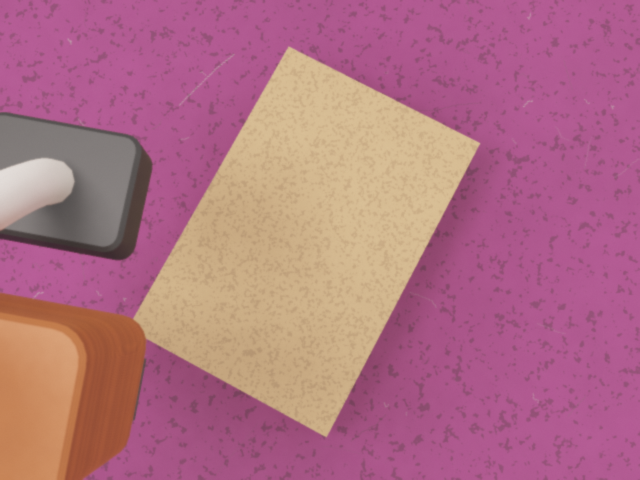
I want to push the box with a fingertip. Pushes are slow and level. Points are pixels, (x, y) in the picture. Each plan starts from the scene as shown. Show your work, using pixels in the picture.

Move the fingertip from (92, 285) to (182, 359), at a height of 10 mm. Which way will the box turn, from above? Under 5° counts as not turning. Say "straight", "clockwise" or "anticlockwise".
Center of mass: (308, 244)
Looking along the push, its line passes 87 mm right of the center of mass.
Pushing on the right turns it counterclockwise.
Answer: anticlockwise

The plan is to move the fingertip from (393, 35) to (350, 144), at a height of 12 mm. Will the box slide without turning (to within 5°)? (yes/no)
Center of mass: (308, 244)
The line of the push goes through the center of mass.
That leaves almost no lever to turn it.
Answer: yes

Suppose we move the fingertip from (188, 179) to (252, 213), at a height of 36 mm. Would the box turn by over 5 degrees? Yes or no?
Center of mass: (308, 244)
The line of the push goes through the center of mass.
That leaves almost no lever to turn it.
Answer: No
